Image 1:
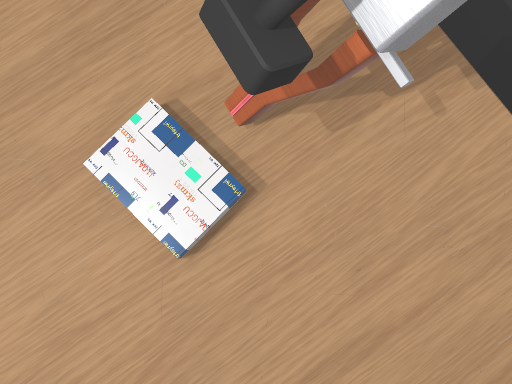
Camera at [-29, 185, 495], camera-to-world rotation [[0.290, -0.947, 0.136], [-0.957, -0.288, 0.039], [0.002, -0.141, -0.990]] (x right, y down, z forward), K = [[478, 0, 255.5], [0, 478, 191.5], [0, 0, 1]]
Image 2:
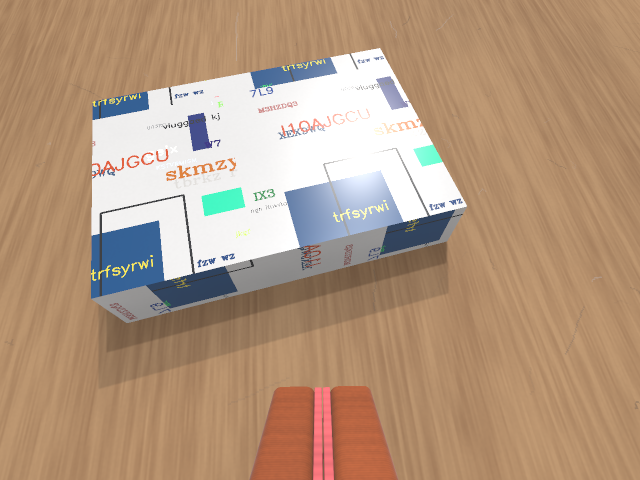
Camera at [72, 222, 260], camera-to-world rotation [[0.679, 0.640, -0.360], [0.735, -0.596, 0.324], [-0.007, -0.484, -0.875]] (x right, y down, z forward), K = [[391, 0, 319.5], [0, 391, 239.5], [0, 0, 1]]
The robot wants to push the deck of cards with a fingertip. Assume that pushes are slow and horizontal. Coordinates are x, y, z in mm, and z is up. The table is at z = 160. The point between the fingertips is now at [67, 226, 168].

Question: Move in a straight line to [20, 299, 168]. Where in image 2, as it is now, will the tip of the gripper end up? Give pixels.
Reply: [390, 129]

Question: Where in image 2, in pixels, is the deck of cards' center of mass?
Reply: [267, 170]

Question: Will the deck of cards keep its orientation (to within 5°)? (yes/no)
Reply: no

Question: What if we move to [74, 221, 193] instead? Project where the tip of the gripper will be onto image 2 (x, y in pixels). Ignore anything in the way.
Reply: [334, 473]

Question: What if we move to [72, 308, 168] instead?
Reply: [550, 214]

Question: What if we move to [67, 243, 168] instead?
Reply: [375, 365]

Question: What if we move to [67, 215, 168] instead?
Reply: [281, 461]
